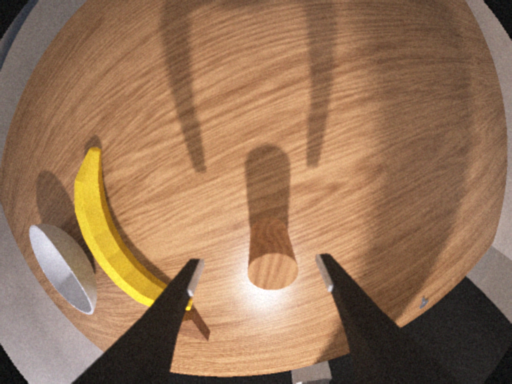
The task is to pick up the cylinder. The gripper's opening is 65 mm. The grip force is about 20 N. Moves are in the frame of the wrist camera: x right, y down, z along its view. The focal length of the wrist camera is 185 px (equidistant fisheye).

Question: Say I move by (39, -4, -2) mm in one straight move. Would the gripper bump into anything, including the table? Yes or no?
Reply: Yes

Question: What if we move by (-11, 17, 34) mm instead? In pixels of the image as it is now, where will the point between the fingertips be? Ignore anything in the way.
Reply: (243, 265)
